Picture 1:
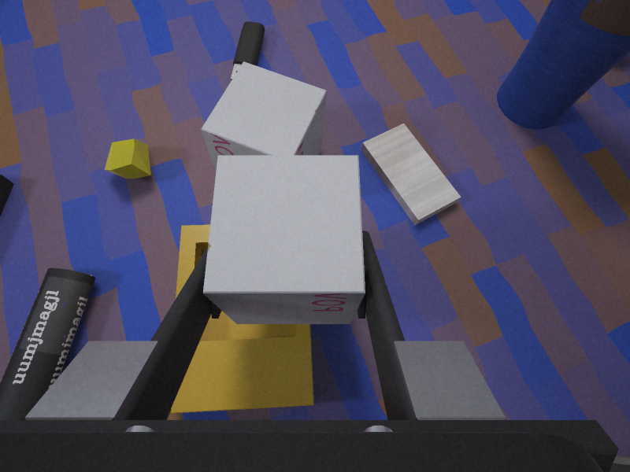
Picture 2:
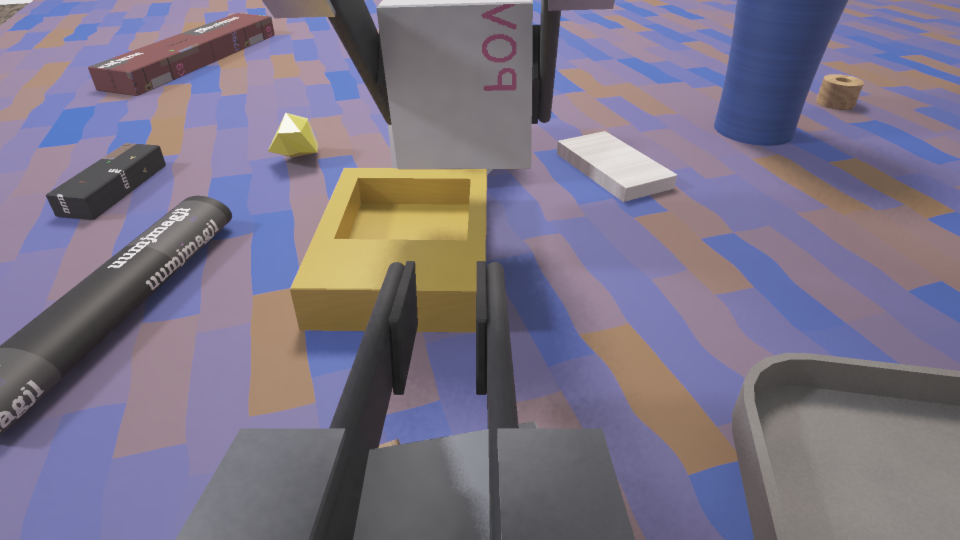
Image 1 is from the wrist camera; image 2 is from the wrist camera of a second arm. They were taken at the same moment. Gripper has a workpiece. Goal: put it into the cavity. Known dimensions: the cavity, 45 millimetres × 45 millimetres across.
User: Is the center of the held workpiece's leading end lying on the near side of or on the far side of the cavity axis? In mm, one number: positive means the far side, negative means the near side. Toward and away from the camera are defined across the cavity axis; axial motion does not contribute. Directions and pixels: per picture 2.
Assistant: -2.3

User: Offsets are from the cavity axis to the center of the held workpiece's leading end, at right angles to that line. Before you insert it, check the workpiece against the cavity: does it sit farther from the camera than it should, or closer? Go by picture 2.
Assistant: Closer

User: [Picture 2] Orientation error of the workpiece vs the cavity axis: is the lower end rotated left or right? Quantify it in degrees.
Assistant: Right, 2°

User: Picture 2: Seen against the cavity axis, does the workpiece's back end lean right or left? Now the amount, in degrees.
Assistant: Left, 2°

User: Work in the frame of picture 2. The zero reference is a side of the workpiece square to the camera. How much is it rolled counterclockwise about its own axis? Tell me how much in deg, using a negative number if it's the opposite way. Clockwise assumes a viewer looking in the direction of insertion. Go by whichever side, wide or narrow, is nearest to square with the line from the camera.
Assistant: -6
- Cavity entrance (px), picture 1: (243, 287)
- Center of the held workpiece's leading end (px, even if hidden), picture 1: (294, 270)
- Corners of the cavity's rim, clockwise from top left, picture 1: (195, 242), (292, 239), (295, 336), (189, 341)
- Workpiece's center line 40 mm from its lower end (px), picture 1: (288, 230)
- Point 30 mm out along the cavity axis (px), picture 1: (234, 268)
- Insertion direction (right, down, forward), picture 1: [-0.04, 0.37, 0.93]
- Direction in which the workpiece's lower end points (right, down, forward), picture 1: [0.00, 0.37, 0.93]
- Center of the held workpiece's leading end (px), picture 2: (469, 142)
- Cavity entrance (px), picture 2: (407, 206)
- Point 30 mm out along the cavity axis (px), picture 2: (401, 128)
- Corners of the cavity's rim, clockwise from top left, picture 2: (357, 177), (470, 178), (467, 240), (333, 238)
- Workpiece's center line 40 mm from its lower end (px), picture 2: (462, 18)
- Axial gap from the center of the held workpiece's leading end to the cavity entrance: 25.3 mm
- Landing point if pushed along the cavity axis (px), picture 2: (469, 207)
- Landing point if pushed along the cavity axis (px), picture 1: (294, 286)

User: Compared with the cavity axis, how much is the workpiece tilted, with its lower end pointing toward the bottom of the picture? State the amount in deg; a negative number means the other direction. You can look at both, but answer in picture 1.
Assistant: 0

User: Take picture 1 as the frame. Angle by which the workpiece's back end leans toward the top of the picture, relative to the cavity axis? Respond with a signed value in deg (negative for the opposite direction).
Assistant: 0
